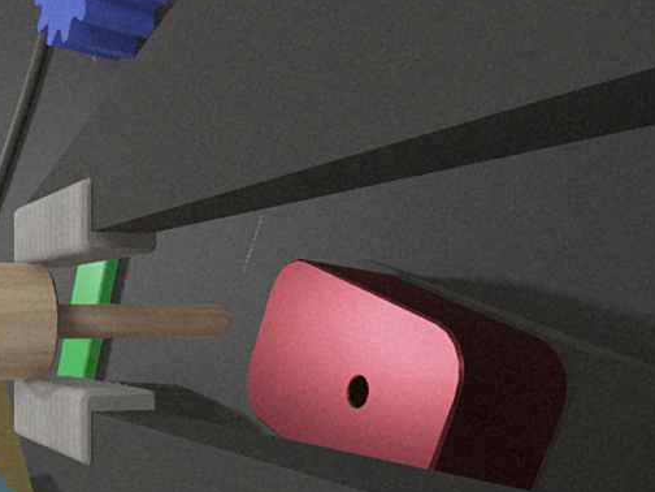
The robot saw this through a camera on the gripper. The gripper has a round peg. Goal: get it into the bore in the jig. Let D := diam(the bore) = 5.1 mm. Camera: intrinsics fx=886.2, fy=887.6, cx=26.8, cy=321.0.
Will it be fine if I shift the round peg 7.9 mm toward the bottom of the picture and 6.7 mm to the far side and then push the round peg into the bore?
Not yet. Swing the round peg's rear end 8° toward the top of the picture, pivoting on its tip. Then make that move, and slide it straight in.
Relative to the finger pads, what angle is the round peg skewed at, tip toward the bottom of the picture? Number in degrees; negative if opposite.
0
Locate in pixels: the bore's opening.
(357, 391)
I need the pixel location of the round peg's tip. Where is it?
(228, 321)
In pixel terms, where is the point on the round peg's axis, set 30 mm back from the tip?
(32, 321)
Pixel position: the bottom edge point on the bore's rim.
(355, 406)
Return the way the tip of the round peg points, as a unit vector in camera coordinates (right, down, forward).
[0.96, 0.00, 0.29]
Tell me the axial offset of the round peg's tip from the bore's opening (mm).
28.6 mm
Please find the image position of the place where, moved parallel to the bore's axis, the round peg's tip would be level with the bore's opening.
(392, 345)
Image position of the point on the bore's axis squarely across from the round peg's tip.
(200, 371)
